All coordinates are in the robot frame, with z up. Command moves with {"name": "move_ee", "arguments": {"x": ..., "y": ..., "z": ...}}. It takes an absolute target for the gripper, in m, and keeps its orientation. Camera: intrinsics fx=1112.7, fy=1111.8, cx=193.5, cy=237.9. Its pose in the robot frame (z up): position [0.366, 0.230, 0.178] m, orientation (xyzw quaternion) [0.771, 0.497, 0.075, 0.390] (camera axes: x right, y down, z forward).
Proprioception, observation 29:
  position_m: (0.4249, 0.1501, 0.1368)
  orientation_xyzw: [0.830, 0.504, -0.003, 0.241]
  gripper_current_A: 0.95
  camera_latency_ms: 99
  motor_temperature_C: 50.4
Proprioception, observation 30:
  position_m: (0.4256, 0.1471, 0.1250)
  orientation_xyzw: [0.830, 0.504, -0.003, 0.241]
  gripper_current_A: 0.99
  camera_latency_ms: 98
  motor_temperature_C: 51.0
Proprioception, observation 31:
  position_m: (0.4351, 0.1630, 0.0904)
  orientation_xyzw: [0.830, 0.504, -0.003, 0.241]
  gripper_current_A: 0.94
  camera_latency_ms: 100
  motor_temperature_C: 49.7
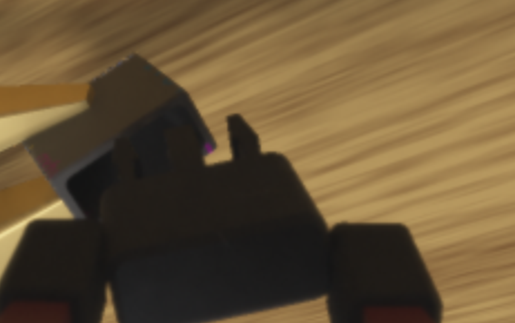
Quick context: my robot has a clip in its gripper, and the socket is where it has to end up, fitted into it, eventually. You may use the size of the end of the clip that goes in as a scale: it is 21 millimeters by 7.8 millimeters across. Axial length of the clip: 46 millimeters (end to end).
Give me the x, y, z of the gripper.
(0.4351, 0.1630, 0.0904)

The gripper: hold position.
{"name": "move_ee", "arguments": {"x": 0.4351, "y": 0.1630, "z": 0.0904}}

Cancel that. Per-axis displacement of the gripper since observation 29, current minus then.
(0.0102, 0.0129, -0.0464)
